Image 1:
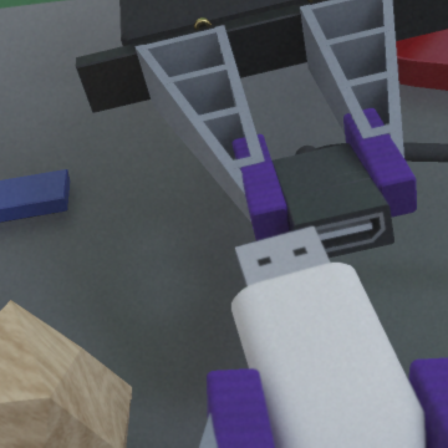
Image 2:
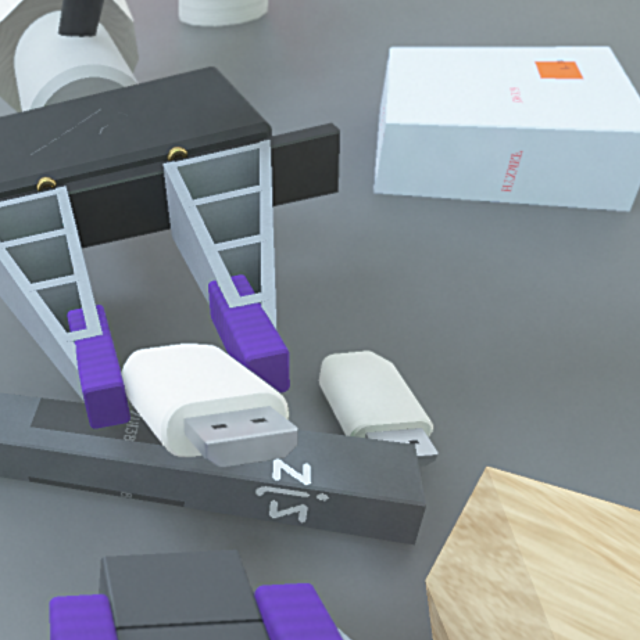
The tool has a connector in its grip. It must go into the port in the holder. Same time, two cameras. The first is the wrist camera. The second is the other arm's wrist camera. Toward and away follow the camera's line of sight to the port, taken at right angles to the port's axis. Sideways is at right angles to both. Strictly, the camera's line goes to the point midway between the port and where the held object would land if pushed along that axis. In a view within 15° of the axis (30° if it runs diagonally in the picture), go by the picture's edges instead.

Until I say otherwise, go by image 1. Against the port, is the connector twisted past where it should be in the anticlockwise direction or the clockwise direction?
clockwise
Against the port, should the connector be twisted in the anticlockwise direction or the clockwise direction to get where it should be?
anticlockwise
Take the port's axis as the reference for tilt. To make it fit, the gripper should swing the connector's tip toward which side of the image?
Right
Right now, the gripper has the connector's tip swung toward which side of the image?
Left
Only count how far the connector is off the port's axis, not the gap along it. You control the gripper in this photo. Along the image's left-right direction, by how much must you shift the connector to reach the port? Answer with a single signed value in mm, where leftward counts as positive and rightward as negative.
-12.5 mm
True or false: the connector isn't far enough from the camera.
True
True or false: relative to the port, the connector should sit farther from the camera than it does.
True
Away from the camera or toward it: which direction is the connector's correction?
Away from the camera.
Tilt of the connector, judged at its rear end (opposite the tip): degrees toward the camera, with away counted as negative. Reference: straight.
-21°
